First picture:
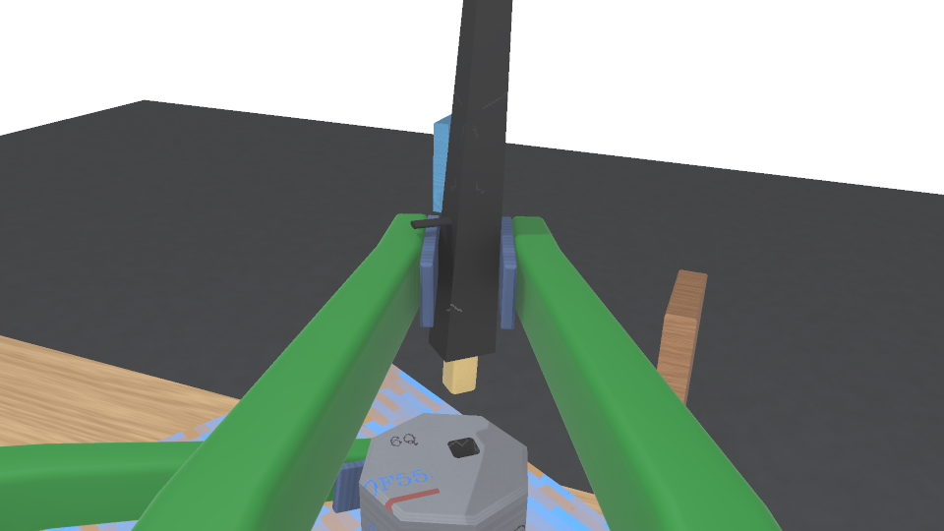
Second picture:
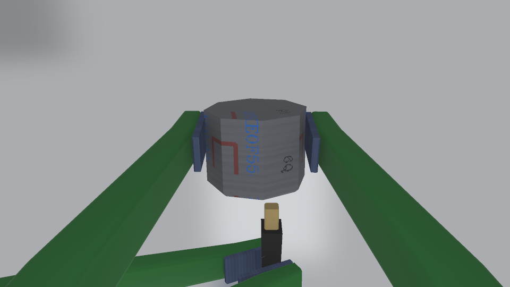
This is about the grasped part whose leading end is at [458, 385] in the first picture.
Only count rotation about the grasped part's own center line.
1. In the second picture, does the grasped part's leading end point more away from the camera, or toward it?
toward
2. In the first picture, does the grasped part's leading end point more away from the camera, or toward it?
away
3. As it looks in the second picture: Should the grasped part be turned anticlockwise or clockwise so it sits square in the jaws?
anticlockwise
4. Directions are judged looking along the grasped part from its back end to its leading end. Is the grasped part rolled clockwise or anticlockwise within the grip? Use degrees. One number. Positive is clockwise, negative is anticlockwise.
-27
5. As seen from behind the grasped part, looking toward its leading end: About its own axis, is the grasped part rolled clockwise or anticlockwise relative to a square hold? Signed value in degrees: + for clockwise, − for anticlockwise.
-27
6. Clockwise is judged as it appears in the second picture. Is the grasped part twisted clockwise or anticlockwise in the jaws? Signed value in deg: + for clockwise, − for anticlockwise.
27
